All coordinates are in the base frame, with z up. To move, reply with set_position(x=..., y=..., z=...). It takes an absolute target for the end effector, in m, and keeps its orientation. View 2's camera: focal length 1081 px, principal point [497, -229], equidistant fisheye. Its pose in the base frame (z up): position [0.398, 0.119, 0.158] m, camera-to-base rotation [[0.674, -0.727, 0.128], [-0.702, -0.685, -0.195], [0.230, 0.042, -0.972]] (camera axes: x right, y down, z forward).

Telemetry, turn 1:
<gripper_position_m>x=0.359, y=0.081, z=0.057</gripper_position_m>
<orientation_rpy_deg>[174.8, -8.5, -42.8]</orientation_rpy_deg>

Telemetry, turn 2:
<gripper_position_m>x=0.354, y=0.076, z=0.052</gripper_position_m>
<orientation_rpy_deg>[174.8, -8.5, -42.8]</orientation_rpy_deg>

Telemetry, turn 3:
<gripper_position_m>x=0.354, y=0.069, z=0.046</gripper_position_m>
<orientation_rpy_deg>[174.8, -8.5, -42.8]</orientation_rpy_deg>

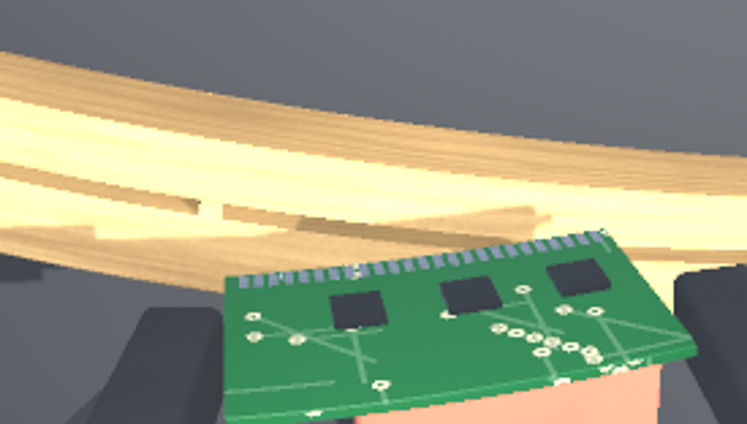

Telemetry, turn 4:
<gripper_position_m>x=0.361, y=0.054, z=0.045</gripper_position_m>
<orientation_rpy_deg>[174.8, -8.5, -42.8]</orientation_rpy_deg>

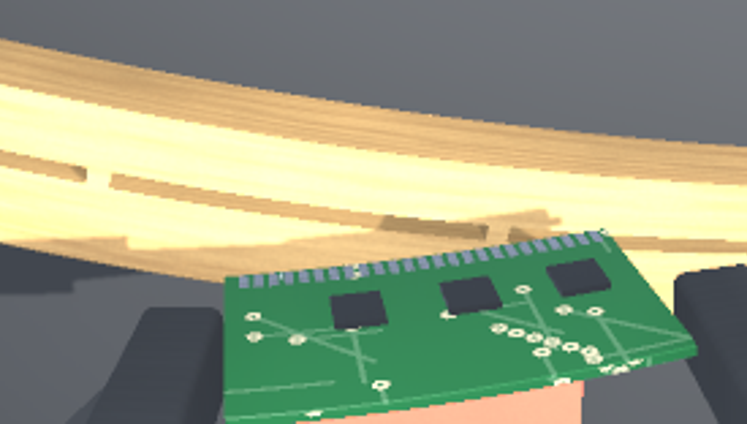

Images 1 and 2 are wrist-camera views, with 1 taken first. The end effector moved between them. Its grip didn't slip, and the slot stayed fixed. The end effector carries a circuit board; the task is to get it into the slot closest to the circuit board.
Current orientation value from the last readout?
[174.8, -8.5, -42.8]
